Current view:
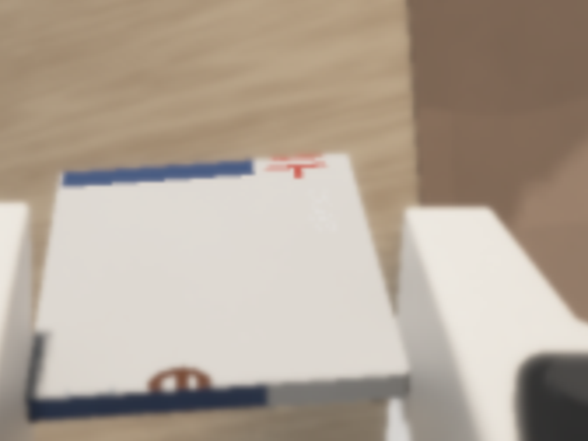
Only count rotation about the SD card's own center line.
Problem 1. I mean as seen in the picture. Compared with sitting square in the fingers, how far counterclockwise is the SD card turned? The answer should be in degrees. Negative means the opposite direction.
4.9
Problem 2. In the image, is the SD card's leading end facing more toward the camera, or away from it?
away
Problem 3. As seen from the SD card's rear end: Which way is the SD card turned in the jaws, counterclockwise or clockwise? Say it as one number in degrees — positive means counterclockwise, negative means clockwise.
4.9
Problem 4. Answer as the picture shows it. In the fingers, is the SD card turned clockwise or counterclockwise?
counterclockwise
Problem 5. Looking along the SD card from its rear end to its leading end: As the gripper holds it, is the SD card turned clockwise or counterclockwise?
counterclockwise
